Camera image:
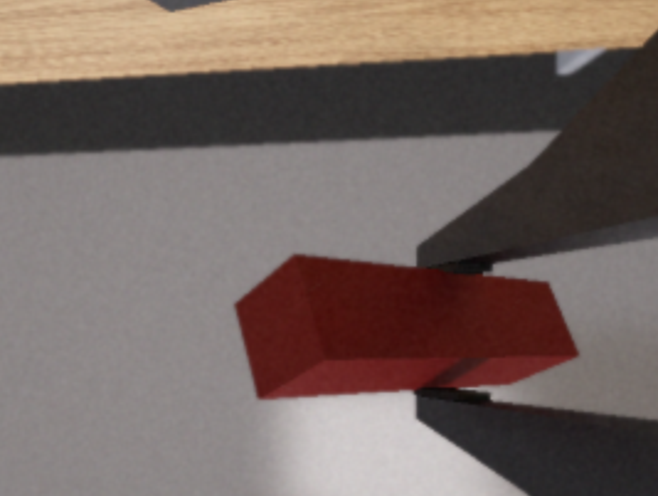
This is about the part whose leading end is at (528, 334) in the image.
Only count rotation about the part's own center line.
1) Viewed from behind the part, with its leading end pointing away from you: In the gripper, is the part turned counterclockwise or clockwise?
counterclockwise
